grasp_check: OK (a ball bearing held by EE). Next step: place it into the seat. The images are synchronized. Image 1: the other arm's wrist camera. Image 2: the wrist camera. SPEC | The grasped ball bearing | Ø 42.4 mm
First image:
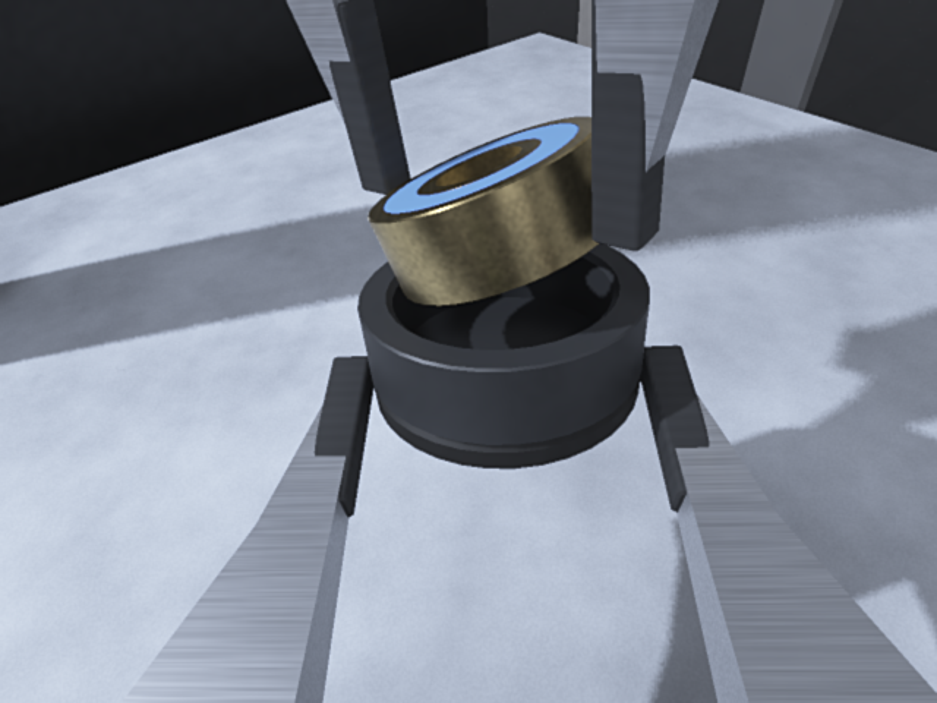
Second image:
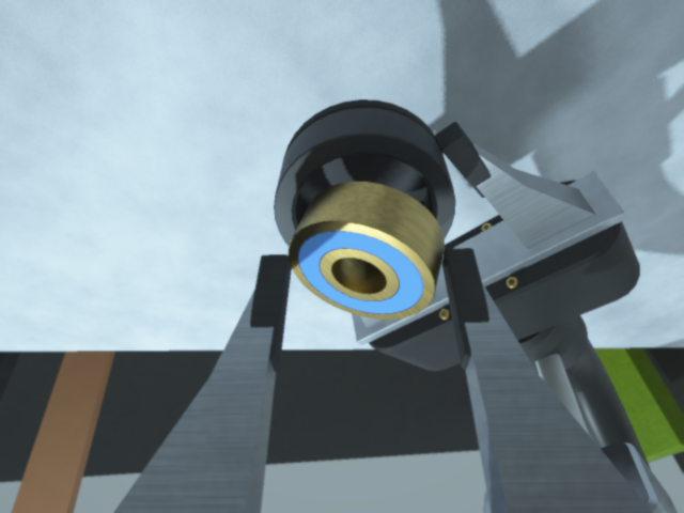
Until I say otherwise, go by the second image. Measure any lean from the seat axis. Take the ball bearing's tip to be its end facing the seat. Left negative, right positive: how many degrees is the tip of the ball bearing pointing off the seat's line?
17°
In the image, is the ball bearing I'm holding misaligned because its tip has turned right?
Yes
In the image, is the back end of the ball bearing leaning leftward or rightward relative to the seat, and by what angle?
Leftward, 17°
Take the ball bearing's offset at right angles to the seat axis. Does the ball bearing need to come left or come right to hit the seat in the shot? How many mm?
Left, 2.4 mm
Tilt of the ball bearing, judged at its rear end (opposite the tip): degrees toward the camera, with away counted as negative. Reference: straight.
-7°
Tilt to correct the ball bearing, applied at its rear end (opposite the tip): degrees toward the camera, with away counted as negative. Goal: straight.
7°
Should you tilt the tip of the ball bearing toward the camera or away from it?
away
